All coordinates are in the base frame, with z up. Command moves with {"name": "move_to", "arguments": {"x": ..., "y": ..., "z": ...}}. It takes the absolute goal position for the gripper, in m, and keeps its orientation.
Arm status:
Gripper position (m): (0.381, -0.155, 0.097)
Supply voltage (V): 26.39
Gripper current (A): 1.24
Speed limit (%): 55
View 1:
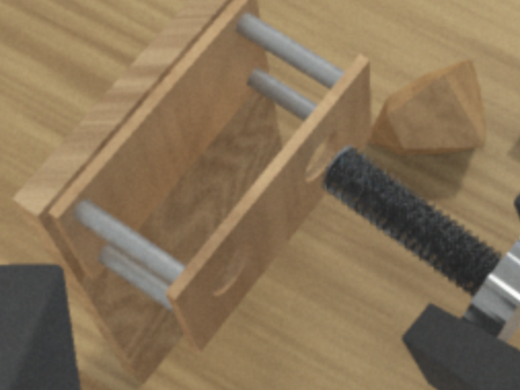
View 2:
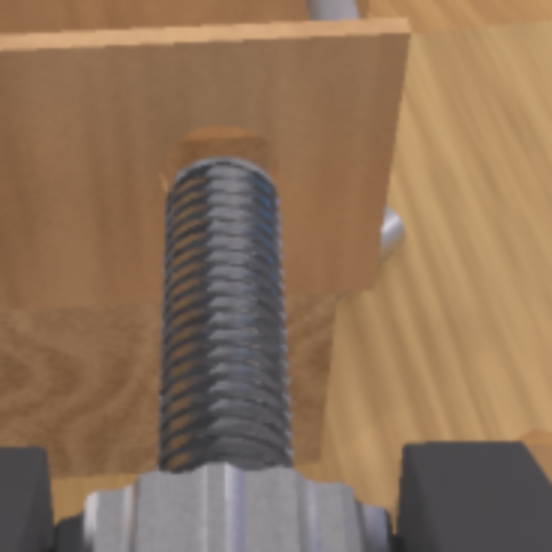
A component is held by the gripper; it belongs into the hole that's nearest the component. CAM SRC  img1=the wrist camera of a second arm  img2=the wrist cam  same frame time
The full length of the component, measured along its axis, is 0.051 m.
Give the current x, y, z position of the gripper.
(0.381, -0.155, 0.097)
